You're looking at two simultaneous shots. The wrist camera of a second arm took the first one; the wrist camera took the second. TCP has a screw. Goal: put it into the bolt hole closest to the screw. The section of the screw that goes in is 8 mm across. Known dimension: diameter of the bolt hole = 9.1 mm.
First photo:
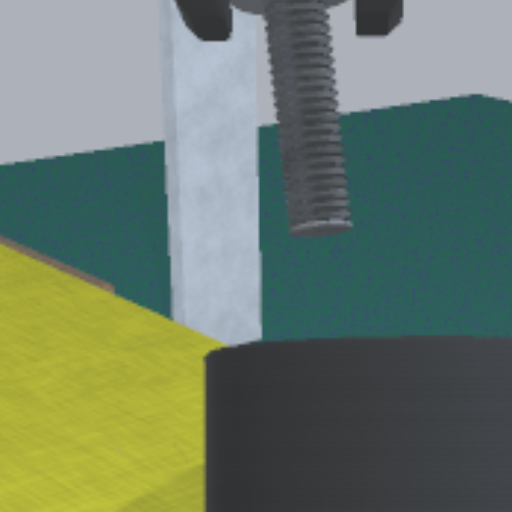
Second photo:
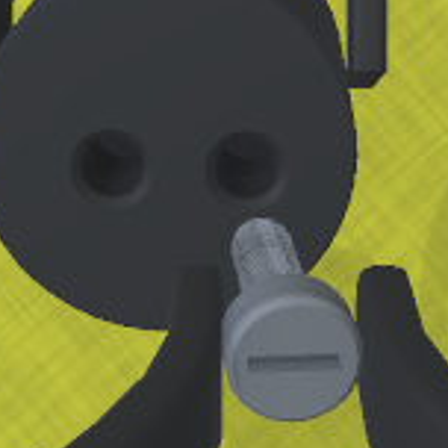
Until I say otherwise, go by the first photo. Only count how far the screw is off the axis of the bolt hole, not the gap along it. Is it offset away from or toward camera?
Away

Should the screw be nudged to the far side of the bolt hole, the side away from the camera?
No

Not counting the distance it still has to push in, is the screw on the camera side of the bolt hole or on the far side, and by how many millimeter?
On the far side, 5 mm.

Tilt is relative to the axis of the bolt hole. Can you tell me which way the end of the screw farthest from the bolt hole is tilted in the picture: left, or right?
Left

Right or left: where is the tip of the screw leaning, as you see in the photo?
right

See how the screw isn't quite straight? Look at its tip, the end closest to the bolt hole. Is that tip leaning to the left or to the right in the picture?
Right

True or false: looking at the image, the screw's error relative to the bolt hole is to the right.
False

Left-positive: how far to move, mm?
-2 mm

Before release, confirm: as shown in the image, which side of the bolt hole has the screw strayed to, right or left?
Left
